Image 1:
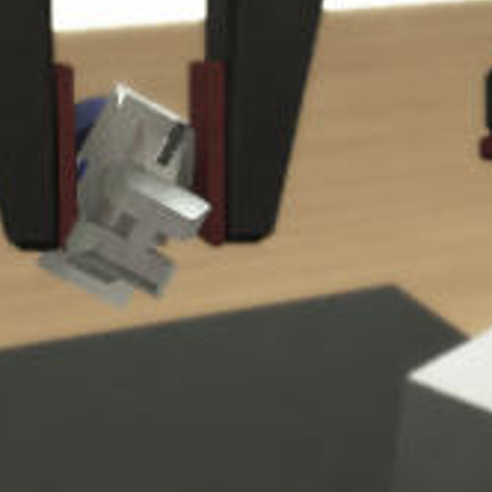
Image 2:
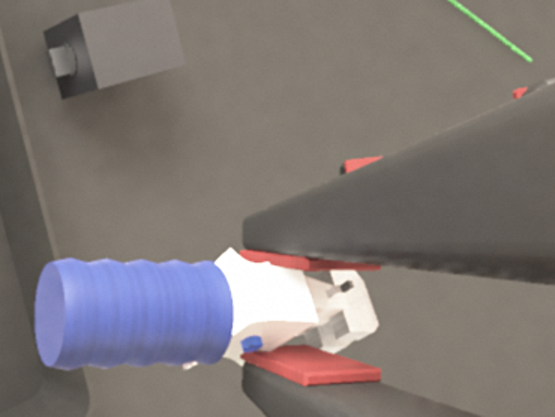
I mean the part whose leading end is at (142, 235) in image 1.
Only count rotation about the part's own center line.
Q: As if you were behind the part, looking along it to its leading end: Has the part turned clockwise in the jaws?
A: No
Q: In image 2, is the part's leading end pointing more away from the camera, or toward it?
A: Away
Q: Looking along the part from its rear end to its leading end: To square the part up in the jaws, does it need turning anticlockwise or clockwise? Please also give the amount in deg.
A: Clockwise, 29°
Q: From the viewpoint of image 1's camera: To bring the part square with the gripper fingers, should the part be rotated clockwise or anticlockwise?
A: Anticlockwise
